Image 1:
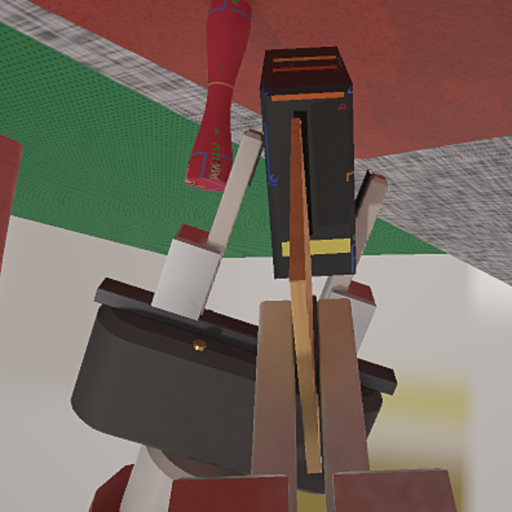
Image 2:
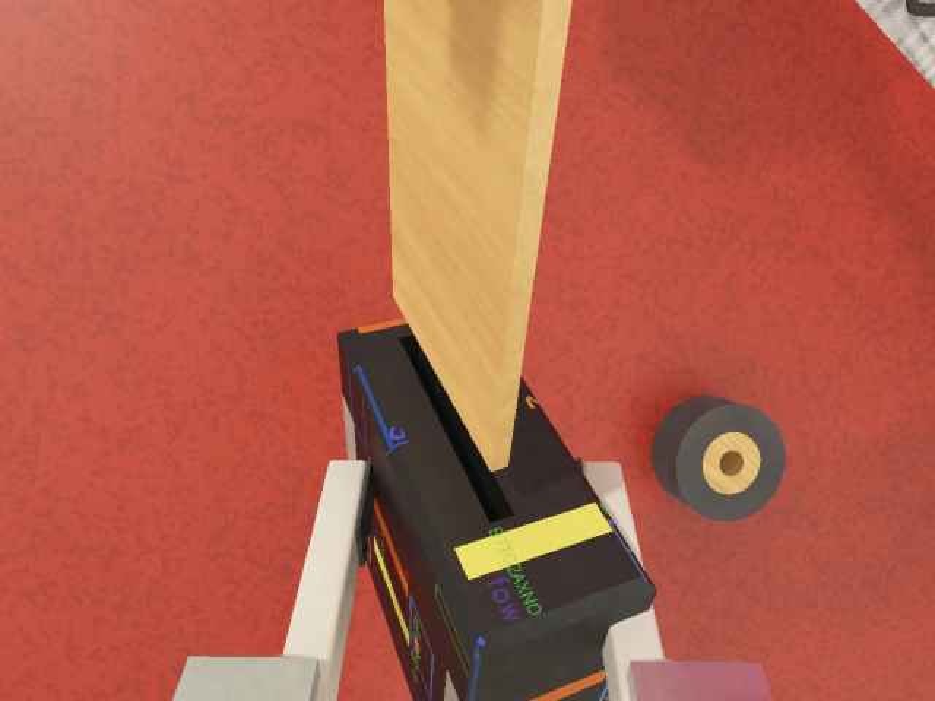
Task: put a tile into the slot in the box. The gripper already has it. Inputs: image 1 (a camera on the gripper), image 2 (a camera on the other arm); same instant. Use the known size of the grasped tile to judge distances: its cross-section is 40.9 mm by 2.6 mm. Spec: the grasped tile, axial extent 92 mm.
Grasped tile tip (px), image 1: (300, 183)
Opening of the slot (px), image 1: (303, 175)
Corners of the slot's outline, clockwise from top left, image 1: (293, 111), (306, 110), (312, 234), (300, 235)
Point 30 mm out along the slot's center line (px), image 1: (306, 215)
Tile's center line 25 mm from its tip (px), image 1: (301, 218)
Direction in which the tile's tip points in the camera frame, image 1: [-0.03, -0.40, 0.92]
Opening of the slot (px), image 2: (450, 416)
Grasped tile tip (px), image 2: (444, 372)
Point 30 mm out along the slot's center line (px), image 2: (459, 271)
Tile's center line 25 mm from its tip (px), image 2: (448, 240)
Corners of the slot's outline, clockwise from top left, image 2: (399, 338), (419, 333), (514, 515), (489, 523)
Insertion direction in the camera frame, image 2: [-0.06, 0.73, 0.68]
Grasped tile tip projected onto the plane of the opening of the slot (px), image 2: (442, 413)
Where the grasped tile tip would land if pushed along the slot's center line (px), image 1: (300, 172)
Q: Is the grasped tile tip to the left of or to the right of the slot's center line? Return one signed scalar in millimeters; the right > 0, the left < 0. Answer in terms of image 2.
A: -1
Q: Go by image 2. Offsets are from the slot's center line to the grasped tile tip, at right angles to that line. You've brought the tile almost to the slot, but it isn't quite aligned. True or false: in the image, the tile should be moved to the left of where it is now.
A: False
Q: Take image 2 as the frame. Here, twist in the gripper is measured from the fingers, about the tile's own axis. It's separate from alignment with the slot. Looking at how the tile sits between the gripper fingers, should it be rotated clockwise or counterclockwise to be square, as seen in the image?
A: Clockwise
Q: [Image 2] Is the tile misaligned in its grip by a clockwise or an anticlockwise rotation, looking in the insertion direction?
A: Anticlockwise
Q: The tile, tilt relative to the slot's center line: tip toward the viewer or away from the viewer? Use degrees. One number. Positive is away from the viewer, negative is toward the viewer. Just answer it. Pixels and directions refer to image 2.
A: 0
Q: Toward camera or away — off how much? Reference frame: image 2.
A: 1 mm away from the camera.
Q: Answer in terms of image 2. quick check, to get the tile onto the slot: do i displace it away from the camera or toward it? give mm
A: toward the camera, 1 mm
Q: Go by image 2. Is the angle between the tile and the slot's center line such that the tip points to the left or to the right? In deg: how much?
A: 1° right
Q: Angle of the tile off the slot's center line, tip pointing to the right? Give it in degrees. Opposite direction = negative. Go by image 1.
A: 1
